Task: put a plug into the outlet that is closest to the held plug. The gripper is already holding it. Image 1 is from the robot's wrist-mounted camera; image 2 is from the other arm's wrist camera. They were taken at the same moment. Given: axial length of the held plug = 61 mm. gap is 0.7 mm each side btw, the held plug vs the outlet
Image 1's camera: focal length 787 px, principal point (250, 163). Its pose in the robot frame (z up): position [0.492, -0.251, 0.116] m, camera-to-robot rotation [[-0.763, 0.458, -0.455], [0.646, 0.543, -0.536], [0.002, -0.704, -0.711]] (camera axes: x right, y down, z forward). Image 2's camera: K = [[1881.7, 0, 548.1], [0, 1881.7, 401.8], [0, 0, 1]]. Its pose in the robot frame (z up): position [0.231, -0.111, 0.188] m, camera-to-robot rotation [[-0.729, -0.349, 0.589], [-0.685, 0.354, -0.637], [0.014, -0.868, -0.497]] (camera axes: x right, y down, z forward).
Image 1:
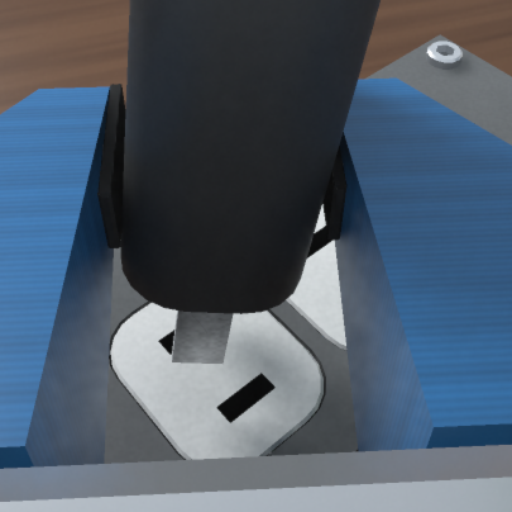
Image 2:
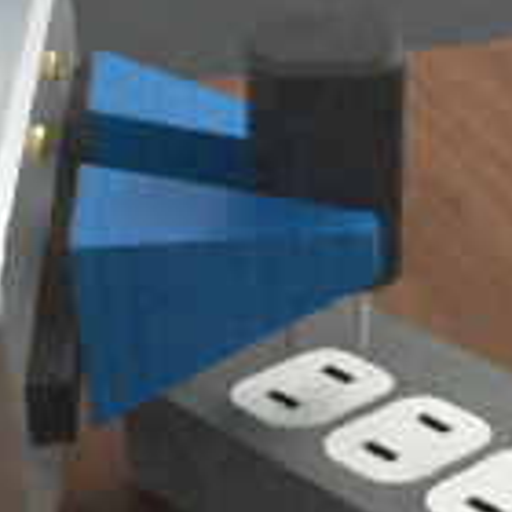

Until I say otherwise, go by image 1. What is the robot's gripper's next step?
Swing the plug's top 8 degrees left, pivoting on its bottom. Roll it 37 degrees counterclockwise, as seen from its top. Shift the plug 2.0 mm right and 3.2 mm closer to the camera. Then push it straight in.
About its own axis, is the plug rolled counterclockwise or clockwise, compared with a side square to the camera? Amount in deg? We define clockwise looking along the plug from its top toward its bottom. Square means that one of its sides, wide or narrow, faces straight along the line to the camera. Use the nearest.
counterclockwise, 7 degrees
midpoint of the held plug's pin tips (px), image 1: (197, 317)
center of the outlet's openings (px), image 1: (215, 363)
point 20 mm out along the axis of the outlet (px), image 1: (210, 272)
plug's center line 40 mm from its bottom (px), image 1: (234, 68)
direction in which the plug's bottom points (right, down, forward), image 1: [-0.14, 0.72, 0.68]
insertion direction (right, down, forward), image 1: [0.00, 0.70, 0.71]
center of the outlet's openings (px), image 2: (311, 386)
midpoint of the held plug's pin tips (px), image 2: (326, 348)
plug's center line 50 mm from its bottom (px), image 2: (324, 96)
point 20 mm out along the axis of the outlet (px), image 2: (305, 285)
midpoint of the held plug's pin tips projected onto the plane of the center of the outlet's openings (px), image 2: (328, 379)
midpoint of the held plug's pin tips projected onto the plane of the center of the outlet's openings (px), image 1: (199, 343)
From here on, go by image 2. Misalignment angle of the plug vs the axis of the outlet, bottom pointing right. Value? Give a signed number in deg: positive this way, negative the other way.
-2
